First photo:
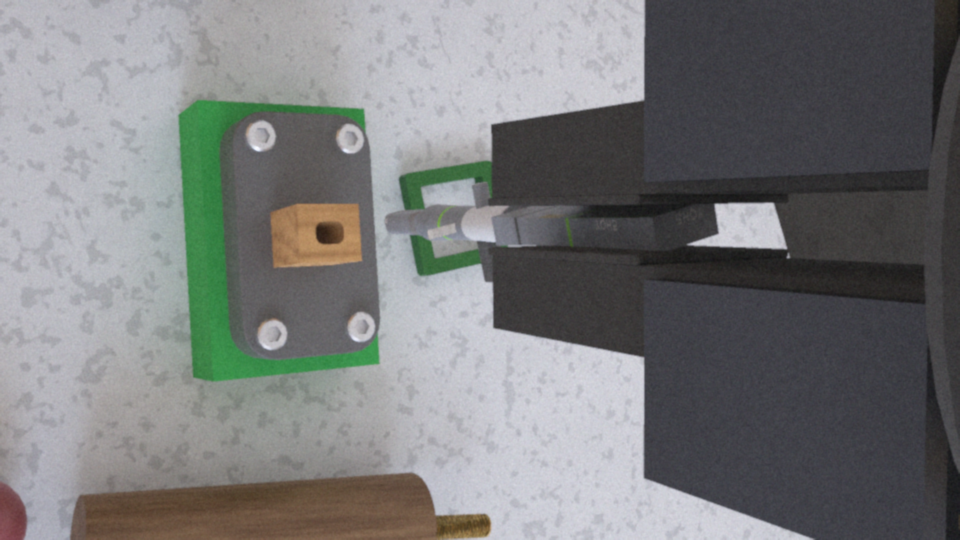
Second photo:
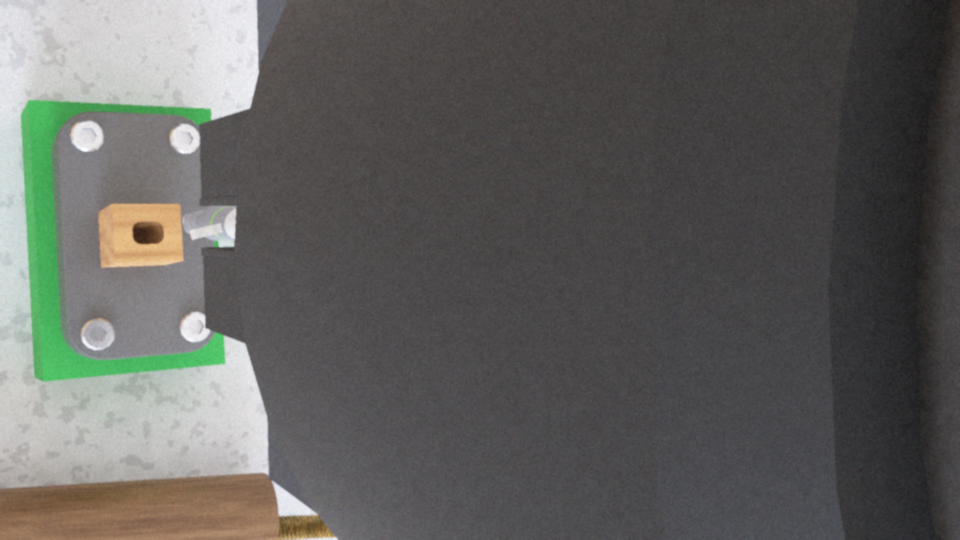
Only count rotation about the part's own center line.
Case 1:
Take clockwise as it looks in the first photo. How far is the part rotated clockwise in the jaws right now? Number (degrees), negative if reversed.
-12
